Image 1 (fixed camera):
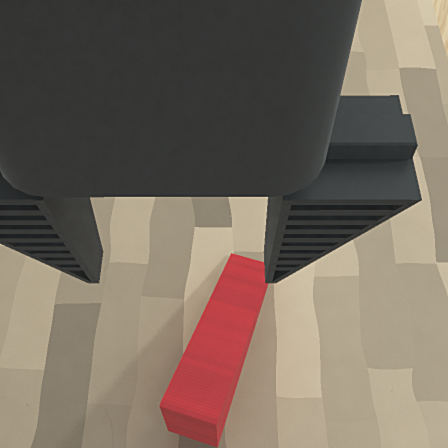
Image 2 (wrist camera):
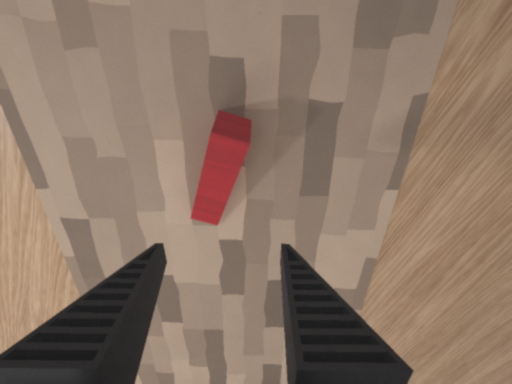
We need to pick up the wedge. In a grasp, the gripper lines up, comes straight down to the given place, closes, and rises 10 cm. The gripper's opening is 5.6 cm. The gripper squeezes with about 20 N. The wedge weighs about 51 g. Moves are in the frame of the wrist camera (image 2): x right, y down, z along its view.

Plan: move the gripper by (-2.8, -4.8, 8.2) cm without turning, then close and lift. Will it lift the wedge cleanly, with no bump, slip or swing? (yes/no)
no

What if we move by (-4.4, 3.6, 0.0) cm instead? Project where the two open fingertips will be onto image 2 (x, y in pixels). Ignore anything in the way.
(75, 326) and (190, 327)

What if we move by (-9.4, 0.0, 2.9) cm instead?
(17, 242) and (114, 243)

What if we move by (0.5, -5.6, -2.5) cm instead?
(158, 127) and (296, 128)

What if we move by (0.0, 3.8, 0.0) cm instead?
(165, 331) and (280, 332)

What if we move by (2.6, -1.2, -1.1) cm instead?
(214, 231) and (339, 231)

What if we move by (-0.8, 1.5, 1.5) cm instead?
(159, 275) and (264, 276)

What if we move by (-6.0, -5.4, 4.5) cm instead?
(90, 153) and (179, 154)
